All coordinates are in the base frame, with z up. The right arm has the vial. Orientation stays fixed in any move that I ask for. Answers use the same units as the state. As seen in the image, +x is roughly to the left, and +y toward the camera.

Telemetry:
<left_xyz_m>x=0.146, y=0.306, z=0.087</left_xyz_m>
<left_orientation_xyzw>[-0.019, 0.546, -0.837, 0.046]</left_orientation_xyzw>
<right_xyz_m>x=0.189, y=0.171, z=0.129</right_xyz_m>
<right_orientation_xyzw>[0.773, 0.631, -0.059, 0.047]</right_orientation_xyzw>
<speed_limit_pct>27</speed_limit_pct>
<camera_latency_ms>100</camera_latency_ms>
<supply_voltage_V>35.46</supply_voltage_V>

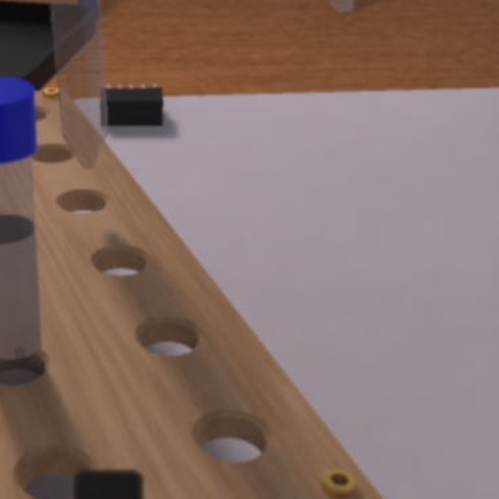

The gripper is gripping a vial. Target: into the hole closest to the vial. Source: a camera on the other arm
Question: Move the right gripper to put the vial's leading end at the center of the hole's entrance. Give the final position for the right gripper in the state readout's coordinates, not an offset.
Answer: x=0.191, y=0.168, z=0.118
